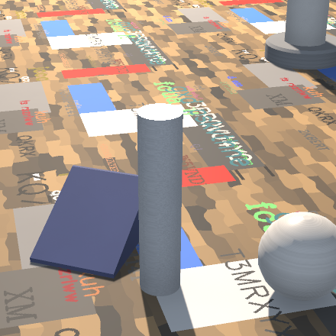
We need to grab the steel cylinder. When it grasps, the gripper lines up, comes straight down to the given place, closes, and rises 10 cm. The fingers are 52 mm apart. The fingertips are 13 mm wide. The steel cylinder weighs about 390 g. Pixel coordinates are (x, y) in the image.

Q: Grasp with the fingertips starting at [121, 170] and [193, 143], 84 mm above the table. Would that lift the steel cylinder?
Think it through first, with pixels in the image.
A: Way in: clear.
The fingers overlap it by 26 mm from their tips.
Width at the pads: 23 mm
Once gripped, the pads press on it head-on.
Weight: about 390 g
Center of mass: [160, 203], 1 mm horizontally from the middle of where it's gripped
The pads can hold that.
Answer: Yes.
